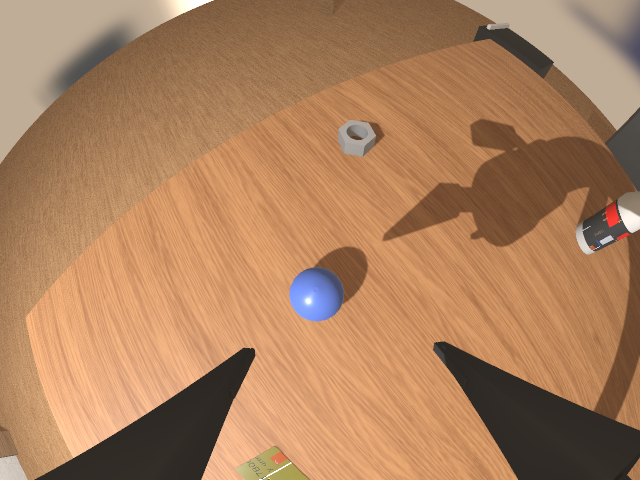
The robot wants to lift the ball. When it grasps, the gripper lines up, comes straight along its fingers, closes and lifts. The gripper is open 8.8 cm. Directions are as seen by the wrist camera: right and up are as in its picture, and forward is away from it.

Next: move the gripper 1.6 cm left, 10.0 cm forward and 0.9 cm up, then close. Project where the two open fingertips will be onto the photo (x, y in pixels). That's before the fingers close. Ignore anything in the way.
(264, 293) and (368, 292)

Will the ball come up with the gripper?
Yes.

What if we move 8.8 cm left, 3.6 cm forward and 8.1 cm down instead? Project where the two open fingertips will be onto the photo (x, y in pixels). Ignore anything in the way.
(168, 411) and (275, 429)

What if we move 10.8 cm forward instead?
(284, 302) and (384, 300)

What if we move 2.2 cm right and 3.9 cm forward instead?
(304, 327) and (439, 320)

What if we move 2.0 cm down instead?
(258, 386) and (428, 380)

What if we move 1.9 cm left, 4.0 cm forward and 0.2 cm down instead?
(241, 327) and (379, 327)

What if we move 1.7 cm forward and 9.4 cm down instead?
(273, 458) and (402, 454)

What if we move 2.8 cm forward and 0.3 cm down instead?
(266, 337) and (414, 333)

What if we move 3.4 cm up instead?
(251, 284) and (438, 280)
